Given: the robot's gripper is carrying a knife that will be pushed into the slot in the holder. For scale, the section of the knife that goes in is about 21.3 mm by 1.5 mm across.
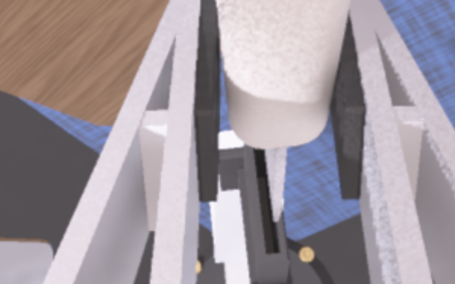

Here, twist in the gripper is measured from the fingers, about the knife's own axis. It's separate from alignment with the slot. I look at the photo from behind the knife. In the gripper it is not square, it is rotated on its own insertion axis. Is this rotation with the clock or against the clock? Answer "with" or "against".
against

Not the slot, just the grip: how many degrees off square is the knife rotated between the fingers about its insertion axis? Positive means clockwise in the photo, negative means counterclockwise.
-6°

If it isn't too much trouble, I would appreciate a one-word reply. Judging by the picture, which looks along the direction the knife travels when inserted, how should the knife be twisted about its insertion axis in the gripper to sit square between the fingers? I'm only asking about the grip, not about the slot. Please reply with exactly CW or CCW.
CW

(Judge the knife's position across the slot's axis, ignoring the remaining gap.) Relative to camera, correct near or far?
Near
